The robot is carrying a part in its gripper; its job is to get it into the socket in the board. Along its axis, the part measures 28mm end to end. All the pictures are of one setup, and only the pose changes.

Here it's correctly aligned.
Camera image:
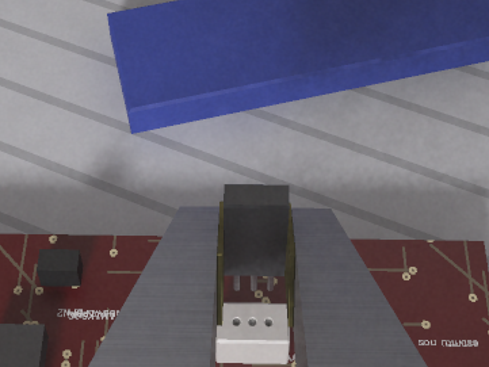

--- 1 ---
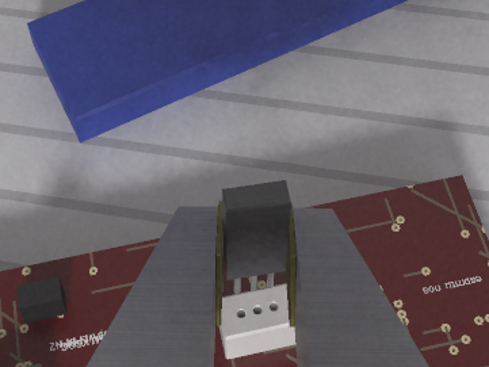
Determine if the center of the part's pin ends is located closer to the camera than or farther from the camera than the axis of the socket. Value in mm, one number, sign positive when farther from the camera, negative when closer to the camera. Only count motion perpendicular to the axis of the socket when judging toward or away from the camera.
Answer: 1.8
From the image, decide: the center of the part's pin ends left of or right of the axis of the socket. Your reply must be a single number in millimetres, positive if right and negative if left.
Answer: -0.5
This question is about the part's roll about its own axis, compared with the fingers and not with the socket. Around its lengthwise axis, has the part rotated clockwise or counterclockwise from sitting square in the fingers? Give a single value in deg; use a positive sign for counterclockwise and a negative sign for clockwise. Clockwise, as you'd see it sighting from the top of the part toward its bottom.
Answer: 10
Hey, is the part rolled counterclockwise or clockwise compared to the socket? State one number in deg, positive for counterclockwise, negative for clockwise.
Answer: -2
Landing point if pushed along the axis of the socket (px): x=253, y=298
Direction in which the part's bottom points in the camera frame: [0.01, 0.66, 0.75]

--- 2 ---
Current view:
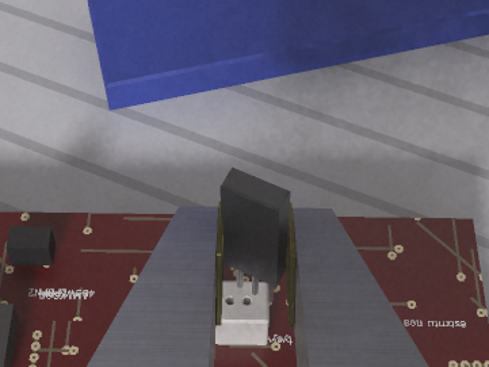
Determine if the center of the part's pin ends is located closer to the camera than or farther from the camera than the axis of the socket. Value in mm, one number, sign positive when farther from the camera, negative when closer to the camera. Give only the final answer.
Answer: 0.0
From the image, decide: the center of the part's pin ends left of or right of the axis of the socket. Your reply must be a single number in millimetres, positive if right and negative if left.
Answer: 3.8
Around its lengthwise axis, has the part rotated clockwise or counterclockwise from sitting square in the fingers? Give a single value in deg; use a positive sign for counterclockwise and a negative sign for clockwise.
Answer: -26
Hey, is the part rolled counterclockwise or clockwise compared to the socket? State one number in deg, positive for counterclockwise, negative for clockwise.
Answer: -26
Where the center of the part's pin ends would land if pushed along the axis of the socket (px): x=254, y=301
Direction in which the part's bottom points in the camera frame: [0.02, 0.71, 0.71]

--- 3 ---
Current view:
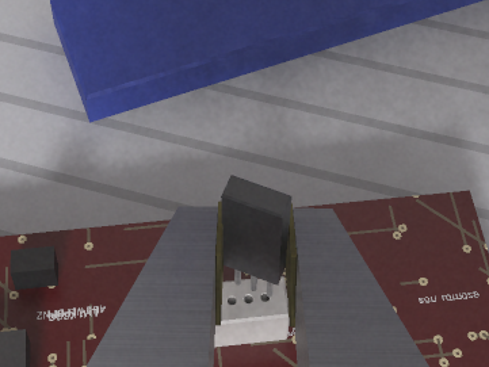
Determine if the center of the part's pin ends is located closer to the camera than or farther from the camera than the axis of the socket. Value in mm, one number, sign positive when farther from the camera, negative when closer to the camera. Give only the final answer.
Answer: 1.3
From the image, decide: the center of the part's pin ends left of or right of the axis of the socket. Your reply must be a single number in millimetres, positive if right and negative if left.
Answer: 0.7
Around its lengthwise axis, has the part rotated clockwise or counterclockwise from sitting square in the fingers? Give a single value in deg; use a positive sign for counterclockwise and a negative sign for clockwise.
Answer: -21
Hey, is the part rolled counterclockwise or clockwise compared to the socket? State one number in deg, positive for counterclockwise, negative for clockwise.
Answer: -29
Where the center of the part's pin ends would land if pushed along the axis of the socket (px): x=253, y=291
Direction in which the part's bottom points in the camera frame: [0.01, 0.66, 0.75]

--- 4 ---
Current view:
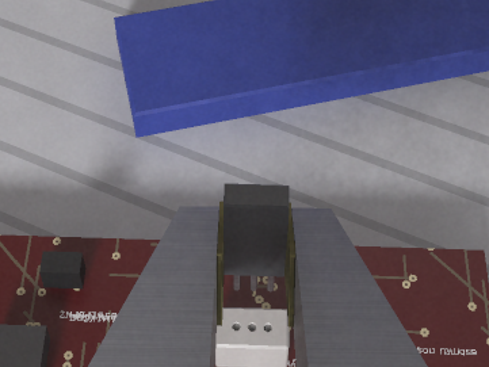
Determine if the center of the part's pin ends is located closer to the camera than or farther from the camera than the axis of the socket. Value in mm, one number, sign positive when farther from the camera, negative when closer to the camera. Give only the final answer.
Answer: 0.0
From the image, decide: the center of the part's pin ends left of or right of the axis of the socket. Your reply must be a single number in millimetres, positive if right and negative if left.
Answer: 0.0
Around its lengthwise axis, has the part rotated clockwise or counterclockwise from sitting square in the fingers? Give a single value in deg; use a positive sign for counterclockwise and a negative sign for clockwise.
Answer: -1
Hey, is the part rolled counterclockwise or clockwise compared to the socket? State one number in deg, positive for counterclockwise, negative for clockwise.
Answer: 0
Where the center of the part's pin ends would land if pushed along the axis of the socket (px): x=252, y=327
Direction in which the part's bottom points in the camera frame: [0.01, 0.66, 0.75]

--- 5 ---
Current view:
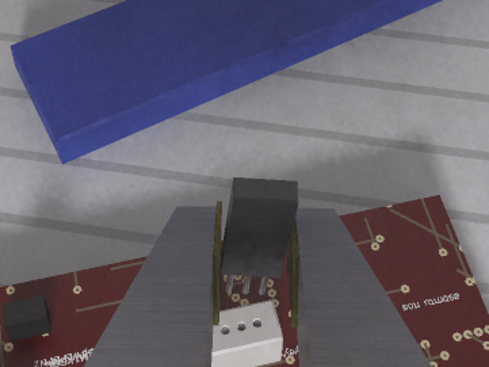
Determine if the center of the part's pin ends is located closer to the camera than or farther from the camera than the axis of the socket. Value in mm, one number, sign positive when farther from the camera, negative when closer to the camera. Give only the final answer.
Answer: 2.0
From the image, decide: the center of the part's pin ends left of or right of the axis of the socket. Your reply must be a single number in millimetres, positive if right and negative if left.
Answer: 0.5
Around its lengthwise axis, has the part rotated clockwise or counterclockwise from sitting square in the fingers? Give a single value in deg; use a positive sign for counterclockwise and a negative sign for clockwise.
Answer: 0
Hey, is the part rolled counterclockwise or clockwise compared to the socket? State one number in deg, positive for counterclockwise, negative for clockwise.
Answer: -14
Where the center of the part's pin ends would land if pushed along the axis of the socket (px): x=244, y=314
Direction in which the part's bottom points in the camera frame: [-0.08, 0.70, 0.71]

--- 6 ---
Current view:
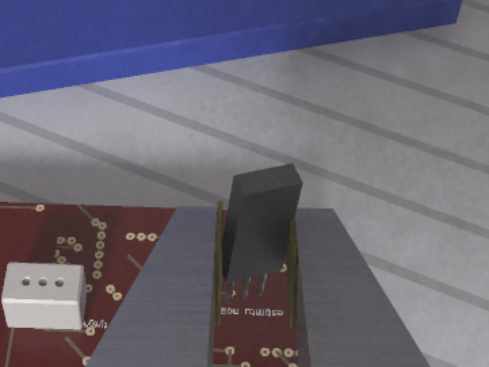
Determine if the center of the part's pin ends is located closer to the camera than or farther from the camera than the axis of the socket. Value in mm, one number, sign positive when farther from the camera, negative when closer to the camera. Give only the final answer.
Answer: -6.3
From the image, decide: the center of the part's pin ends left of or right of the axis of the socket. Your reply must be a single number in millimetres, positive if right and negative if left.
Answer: 30.0
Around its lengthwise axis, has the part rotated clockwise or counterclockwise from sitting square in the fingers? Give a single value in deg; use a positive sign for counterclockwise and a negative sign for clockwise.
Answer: 21
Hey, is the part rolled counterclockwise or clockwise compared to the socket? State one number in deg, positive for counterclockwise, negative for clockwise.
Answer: 20
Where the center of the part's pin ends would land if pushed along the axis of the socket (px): x=242, y=306
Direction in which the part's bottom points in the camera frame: [-0.11, 0.77, 0.63]

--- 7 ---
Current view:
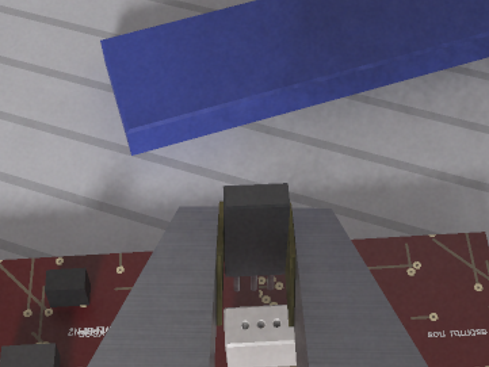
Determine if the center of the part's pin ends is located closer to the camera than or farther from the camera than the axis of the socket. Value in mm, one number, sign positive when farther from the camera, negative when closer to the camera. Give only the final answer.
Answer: -0.9
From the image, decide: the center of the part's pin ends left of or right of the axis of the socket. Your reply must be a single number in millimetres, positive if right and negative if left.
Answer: -0.7
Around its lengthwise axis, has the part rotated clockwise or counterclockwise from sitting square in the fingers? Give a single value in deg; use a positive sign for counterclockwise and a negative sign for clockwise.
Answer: 4
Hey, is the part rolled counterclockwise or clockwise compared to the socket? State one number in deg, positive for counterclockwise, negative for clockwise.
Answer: 1
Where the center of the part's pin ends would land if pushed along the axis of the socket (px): x=256, y=330
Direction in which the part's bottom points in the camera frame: [0.01, 0.66, 0.75]
